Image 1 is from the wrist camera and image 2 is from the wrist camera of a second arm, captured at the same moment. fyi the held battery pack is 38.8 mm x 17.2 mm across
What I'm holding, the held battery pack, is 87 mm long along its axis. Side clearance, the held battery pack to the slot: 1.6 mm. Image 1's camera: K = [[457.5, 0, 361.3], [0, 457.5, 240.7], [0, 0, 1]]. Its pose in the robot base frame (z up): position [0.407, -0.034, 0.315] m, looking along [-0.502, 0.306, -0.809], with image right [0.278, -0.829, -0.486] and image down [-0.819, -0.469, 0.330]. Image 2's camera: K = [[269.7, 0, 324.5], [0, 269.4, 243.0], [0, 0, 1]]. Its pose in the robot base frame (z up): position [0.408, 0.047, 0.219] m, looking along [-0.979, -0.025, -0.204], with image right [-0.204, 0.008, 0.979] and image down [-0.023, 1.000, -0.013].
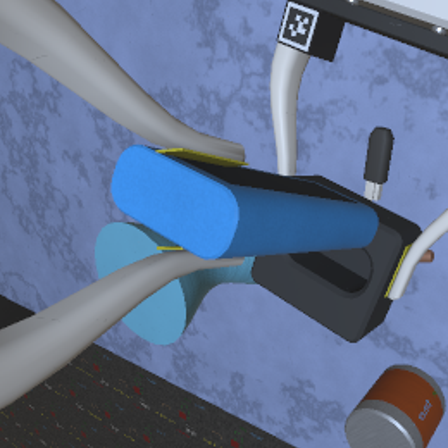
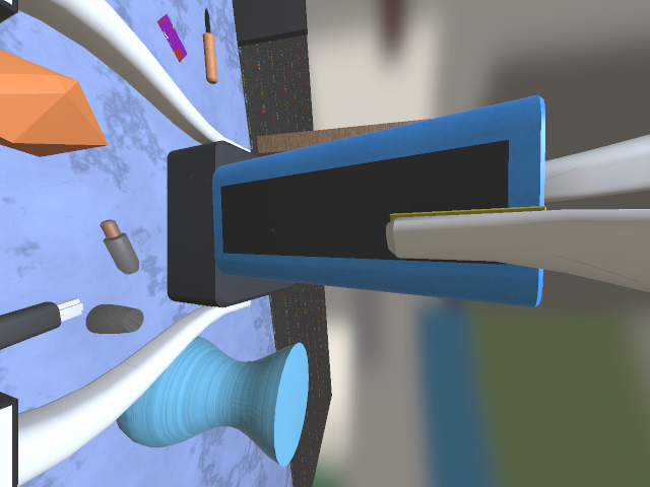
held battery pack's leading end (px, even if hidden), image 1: (334, 214)
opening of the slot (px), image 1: (324, 256)
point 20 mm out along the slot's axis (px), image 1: (297, 264)
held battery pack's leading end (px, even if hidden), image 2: (233, 221)
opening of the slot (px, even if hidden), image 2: (261, 221)
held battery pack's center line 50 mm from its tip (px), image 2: (361, 214)
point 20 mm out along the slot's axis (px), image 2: (302, 220)
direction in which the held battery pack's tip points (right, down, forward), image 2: [-0.85, -0.01, 0.53]
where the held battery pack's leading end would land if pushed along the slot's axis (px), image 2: (228, 221)
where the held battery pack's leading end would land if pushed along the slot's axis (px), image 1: (337, 213)

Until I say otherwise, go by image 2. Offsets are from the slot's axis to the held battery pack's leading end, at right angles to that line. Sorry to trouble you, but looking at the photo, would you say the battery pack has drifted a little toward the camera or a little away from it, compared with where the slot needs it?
toward

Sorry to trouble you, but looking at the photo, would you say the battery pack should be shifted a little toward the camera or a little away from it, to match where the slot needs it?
away

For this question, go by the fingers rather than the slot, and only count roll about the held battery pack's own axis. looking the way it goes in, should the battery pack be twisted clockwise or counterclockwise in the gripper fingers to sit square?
counterclockwise

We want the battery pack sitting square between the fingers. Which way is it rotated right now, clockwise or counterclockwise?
Right now it's rotated clockwise, by 24°.

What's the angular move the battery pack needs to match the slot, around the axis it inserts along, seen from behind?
3 degrees clockwise

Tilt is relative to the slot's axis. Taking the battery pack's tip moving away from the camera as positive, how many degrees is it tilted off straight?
8°
